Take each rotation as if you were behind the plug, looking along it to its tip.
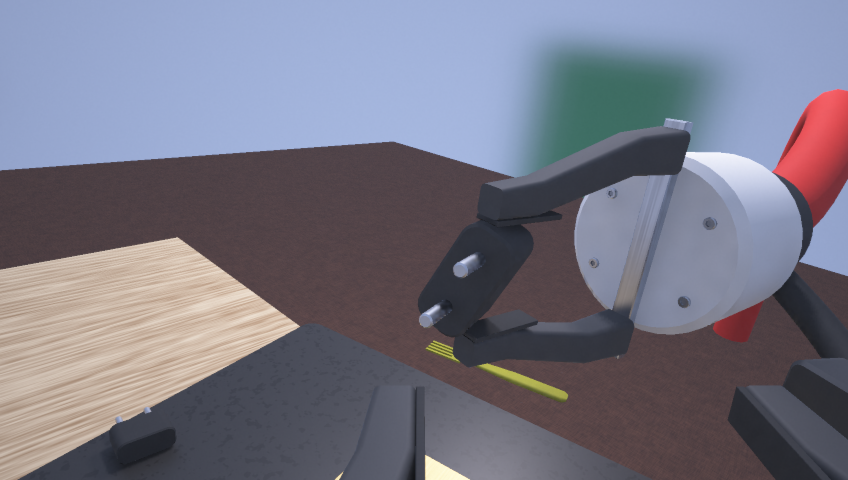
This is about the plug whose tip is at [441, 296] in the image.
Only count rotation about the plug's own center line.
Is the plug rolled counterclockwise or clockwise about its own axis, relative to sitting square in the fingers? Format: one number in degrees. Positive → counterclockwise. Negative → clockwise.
+22.6
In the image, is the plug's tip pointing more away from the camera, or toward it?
Toward
